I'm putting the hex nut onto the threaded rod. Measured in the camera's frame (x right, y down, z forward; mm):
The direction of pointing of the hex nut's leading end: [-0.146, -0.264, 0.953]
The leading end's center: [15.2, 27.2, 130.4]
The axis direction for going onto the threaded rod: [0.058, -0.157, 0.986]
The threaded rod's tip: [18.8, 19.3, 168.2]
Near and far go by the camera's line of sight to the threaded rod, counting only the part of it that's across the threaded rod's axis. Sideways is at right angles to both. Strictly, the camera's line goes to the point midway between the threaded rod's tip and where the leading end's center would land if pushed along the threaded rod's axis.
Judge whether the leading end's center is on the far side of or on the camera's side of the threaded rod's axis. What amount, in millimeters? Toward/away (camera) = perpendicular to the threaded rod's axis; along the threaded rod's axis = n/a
far side, 1.6 mm
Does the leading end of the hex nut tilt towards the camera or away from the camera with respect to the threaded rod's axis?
towards
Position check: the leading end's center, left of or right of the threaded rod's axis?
left
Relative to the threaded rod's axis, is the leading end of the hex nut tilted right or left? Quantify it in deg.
left, 10°
